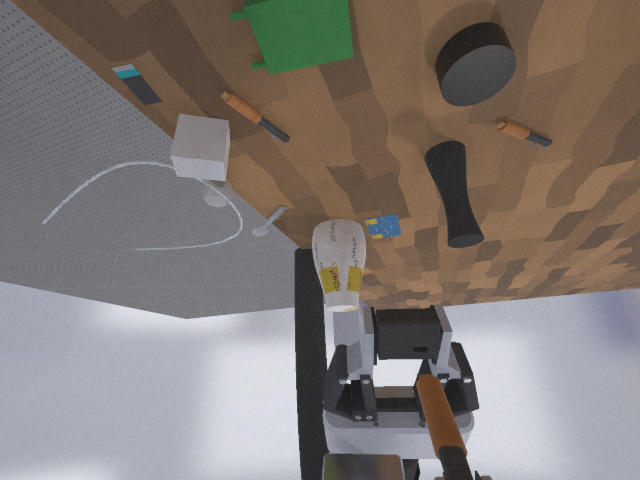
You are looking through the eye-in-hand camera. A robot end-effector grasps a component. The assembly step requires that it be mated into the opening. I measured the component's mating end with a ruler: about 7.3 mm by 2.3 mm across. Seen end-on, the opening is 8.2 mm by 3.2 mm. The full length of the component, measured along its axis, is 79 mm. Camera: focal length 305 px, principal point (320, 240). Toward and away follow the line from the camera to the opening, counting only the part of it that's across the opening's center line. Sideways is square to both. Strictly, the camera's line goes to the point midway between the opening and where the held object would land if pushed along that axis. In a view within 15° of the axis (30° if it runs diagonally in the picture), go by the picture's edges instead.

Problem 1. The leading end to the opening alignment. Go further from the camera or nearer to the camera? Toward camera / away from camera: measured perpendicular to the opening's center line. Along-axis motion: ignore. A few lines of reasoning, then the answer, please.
Leading end at (425, 376), opening at (420, 349)
Gap along the axis ≈ 29.2 mm
Pushed straight in, it lands at (411, 339)
Its miss has a component of 12.4 px nearer to the camera
Scale that way ≈ 1.5 px/mm
Offset = 12.4 / 1.5 = 8.3 mm
Final answer: Further

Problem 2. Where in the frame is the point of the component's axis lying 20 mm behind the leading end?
(436, 409)

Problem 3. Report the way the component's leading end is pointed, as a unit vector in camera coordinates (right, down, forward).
[0.11, -0.25, 0.96]

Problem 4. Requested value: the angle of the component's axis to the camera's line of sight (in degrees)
39

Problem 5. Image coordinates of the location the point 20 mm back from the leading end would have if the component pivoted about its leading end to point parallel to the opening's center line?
(439, 411)
